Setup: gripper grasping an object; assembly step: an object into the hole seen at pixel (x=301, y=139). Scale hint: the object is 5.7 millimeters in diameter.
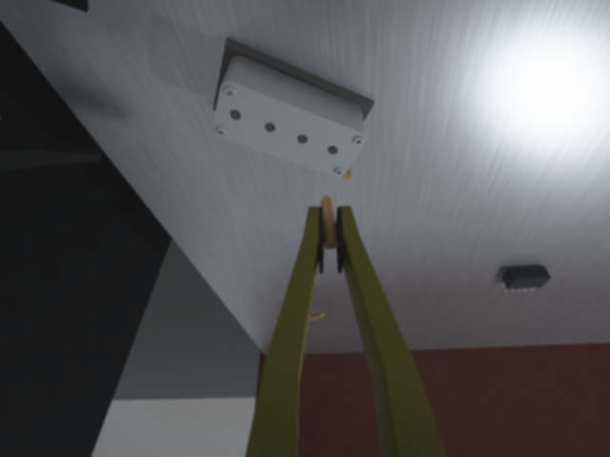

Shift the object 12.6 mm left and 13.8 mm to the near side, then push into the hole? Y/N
No. That move goes the wrong way. Swing the object's rear end 2° left, pivoting on its leading end. Move the object 12.6 mm left and 13.8 mm to the far side. Then guide it straight in.
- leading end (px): (325, 196)
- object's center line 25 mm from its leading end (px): (330, 238)
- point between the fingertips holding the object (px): (329, 219)
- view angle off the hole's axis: 34°
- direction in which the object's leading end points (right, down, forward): [-0.03, -0.75, 0.66]
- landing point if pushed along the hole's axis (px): (322, 119)
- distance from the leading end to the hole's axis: 18.7 mm
